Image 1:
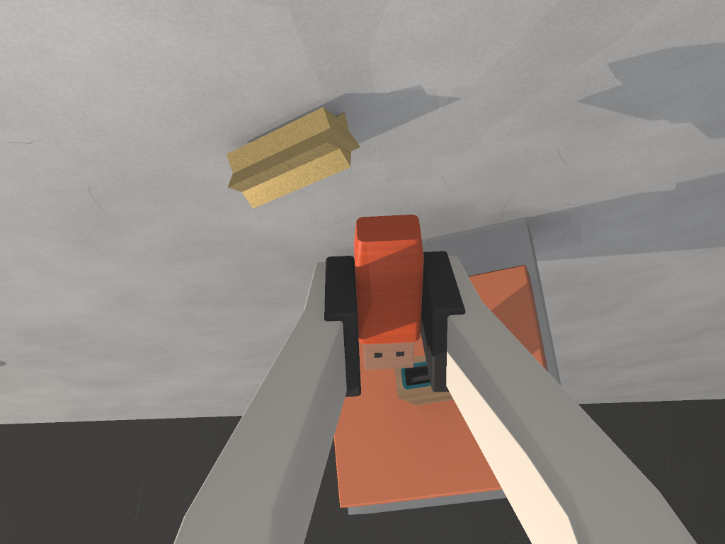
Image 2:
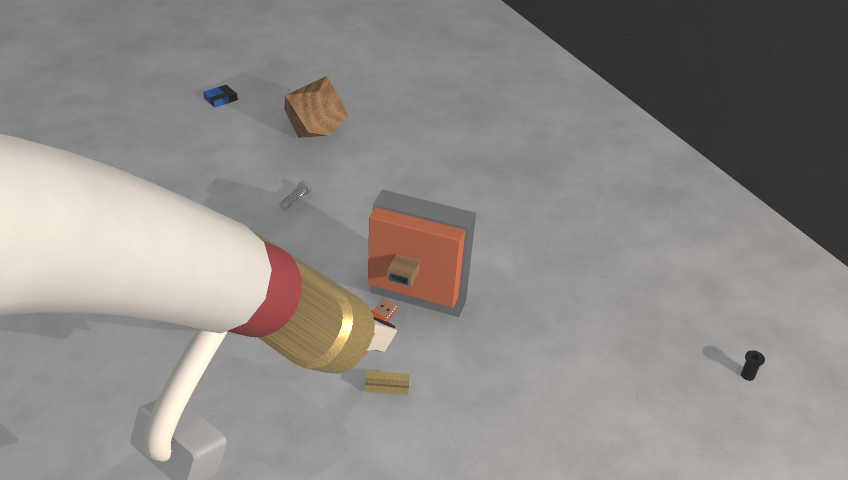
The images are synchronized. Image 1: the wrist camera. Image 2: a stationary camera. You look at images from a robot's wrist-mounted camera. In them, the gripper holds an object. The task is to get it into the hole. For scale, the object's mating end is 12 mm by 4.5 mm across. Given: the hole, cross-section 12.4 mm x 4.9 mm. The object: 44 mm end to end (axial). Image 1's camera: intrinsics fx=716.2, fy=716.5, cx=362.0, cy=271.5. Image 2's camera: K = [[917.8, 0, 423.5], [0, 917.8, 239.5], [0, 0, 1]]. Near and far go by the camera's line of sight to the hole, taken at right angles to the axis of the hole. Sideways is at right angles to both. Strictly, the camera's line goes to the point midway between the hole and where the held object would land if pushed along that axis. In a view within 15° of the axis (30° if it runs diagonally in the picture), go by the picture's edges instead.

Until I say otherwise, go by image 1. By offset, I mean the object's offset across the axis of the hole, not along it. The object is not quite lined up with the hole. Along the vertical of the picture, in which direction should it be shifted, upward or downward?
Upward
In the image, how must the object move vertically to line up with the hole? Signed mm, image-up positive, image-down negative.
+2.6 mm
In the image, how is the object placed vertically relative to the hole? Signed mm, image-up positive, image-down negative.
-2.6 mm
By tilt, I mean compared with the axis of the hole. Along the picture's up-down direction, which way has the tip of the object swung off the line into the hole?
Downward
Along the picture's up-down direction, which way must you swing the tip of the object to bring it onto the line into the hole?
Upward
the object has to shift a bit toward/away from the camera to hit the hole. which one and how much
toward, 2.3 mm
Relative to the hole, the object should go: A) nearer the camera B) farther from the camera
A
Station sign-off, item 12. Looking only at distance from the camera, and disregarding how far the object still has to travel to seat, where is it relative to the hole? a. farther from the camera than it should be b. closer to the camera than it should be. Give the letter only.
a
